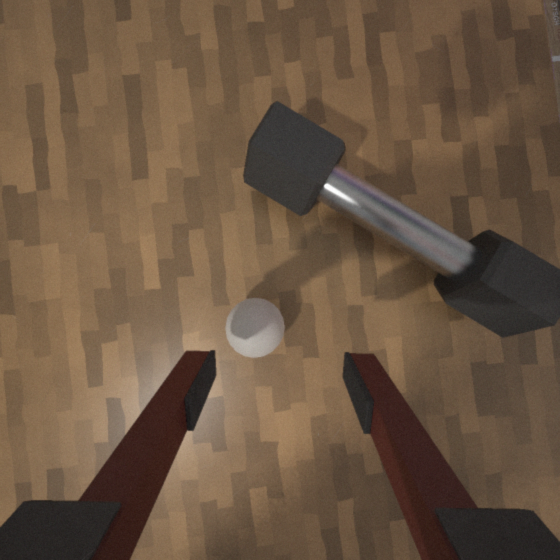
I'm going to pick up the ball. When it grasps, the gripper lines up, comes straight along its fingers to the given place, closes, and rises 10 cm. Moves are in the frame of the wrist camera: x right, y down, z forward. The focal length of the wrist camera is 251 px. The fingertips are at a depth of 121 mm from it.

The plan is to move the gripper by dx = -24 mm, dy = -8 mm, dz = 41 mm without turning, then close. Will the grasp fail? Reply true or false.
false

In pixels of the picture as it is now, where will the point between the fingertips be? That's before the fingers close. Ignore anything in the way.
(242, 329)

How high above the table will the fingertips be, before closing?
19 mm
